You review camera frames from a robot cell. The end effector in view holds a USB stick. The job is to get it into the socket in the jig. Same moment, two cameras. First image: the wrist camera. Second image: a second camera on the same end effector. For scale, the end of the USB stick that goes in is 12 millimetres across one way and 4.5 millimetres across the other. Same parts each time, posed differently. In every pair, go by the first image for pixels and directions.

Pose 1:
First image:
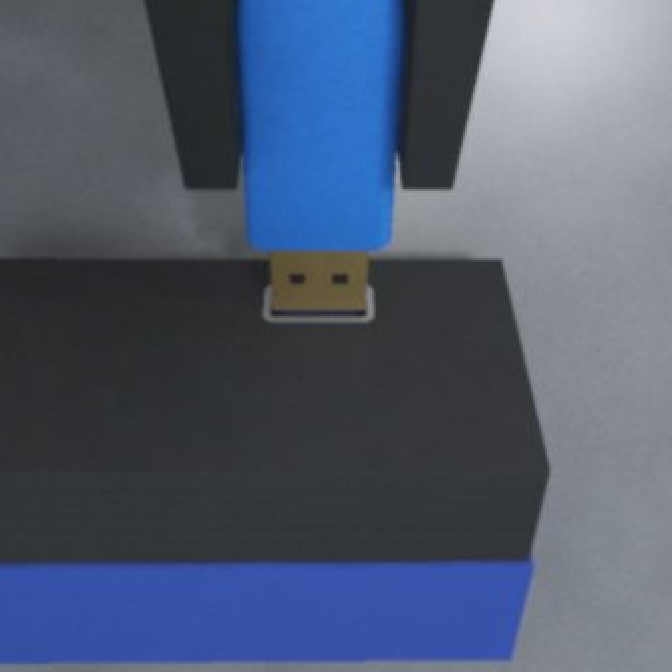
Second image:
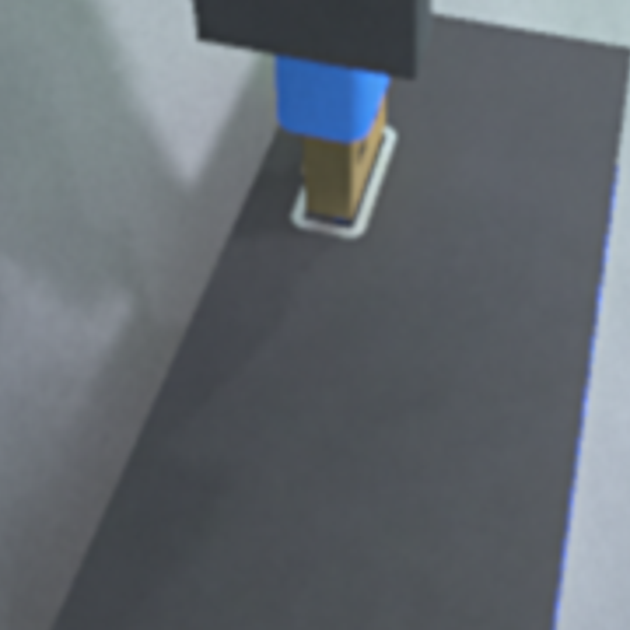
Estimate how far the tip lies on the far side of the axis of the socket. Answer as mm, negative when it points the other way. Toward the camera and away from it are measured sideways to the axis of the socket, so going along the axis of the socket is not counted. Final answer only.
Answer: 0
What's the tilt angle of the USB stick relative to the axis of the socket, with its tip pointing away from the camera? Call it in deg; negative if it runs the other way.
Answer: 0
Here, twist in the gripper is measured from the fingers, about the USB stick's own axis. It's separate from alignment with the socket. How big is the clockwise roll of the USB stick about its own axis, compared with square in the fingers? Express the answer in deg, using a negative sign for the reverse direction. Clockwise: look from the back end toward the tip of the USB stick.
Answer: 0
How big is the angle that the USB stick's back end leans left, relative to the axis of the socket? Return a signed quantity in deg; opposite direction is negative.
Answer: 0
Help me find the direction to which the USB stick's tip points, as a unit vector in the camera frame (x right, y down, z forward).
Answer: [-0.01, 0.83, 0.56]

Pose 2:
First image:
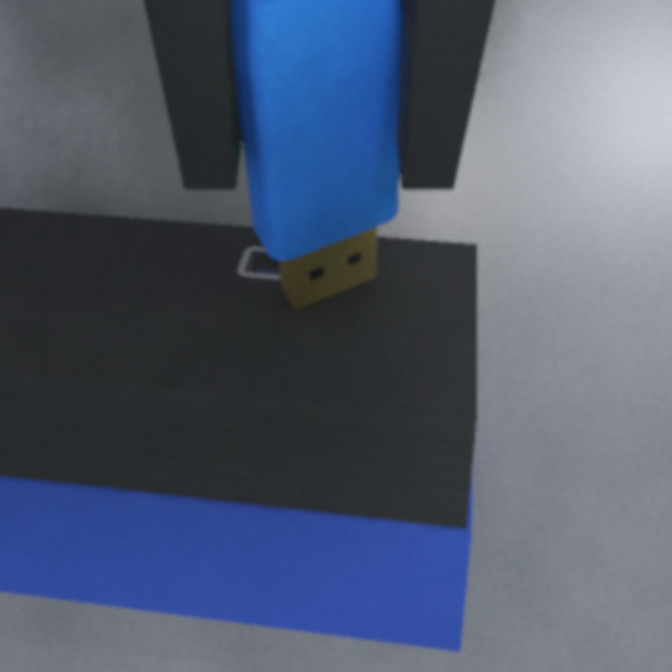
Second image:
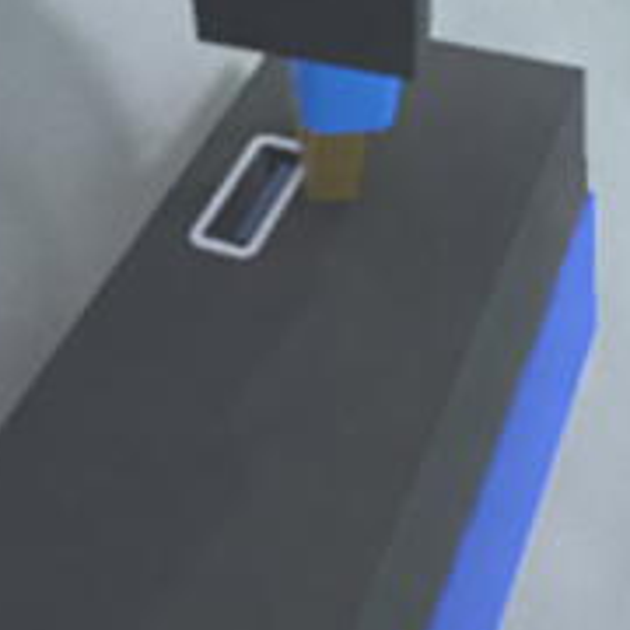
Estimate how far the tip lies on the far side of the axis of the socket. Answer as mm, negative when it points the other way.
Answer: -5
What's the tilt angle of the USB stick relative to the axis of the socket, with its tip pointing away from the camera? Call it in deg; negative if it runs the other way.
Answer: 12
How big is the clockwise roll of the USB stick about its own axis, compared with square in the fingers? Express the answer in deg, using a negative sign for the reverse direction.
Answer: -25
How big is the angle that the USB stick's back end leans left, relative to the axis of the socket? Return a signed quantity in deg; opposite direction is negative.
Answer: 2
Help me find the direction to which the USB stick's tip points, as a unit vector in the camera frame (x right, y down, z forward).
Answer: [0.03, 0.76, 0.65]
